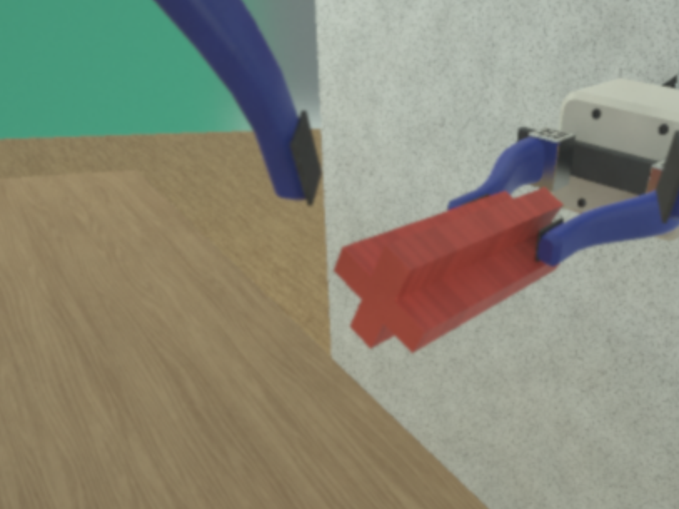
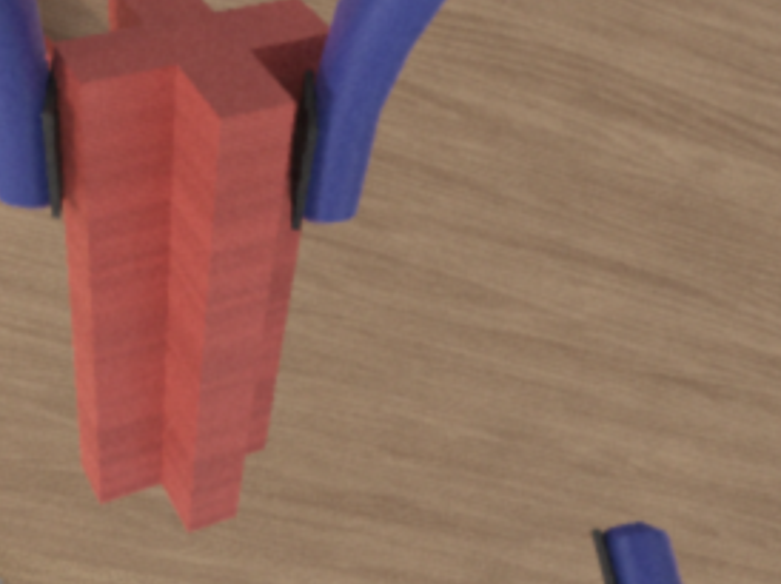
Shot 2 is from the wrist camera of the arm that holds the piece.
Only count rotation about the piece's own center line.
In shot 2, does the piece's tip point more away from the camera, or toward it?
away
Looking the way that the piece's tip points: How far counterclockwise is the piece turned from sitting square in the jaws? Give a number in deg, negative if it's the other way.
25.7
